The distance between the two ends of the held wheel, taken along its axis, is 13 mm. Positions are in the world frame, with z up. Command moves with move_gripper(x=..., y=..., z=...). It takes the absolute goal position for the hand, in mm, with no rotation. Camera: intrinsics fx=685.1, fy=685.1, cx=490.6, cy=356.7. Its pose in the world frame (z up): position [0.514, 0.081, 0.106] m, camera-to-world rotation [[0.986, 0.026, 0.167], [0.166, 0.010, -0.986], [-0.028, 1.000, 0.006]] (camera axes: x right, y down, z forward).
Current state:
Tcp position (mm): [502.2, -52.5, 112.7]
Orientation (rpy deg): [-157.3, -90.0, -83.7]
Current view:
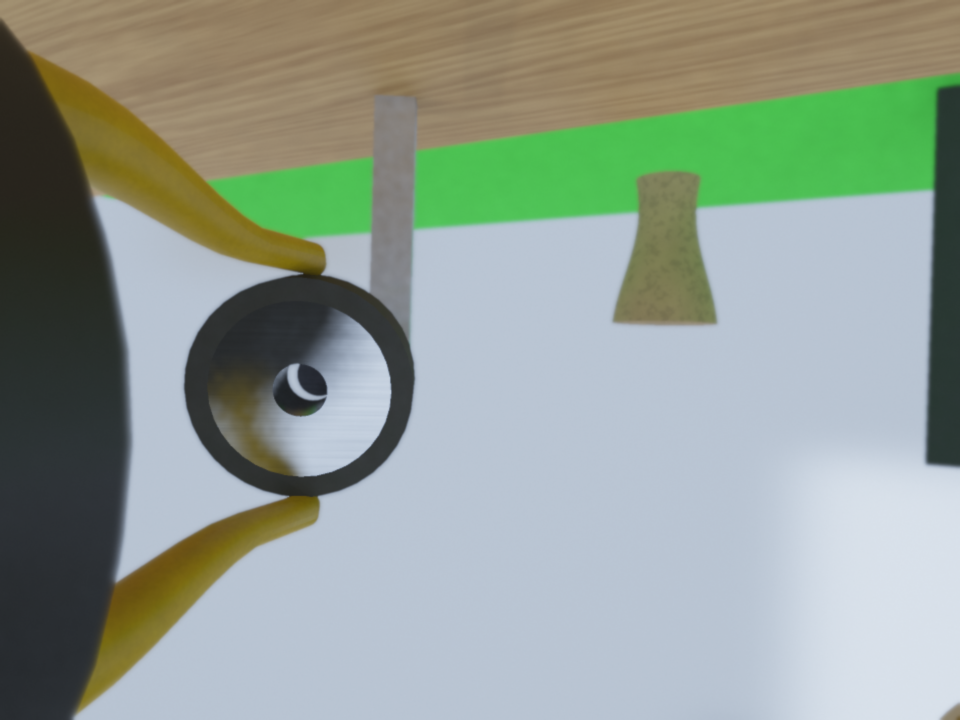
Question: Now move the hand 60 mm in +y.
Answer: move_gripper(x=502.2, y=7.5, z=112.7)
